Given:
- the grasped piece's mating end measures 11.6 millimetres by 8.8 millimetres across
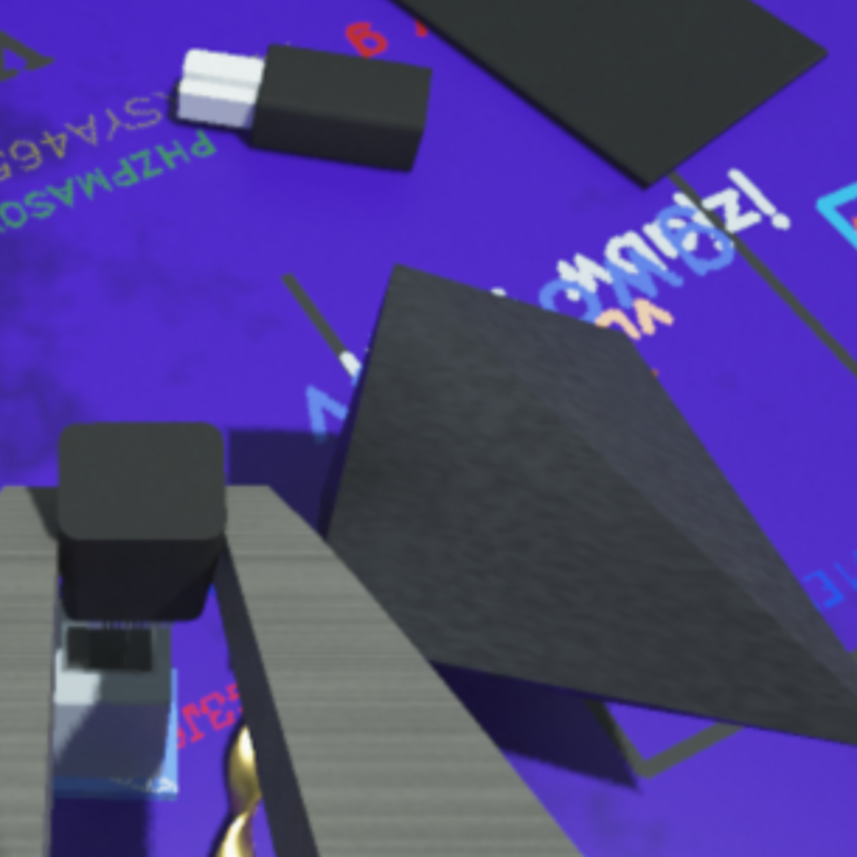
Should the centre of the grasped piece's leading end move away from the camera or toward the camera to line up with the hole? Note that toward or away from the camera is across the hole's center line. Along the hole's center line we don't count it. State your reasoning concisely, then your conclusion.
Tip at [129, 605], hole at [108, 648]
Gap along the axis ≈ 6.9 mm
Pushed straight in, it lands at [128, 631]
Its miss has a component of 17.9 px away from the camera
Scale that way ≈ 6.21 px/mm
Offset = 17.9 / 6.21 = 2.9 mm
Answer: Toward

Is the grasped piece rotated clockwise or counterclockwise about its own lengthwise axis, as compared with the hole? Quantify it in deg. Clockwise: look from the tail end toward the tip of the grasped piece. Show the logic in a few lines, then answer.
Across its tip, its midline runs from [86, 605] to [172, 605]
Matched to the hole, that would run from [86, 604] to [172, 606]
So it's rolled about 2° counterclockwise
Answer: Counterclockwise, 2°

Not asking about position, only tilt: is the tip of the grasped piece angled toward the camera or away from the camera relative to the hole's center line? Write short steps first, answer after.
Tip at [129, 605]
30 mm back along its center line: [136, 533]
If it were straight, that would be at [137, 469]
The difference has a component of 57.8 px toward the camera
At about 6.94 px/mm, that's 57.8 / 6.94 = 8.3 mm
Its tail end leans asin(8.3 / 30) = 16° that way, so its tip points away from the camera
Answer: Away
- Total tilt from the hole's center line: 16°
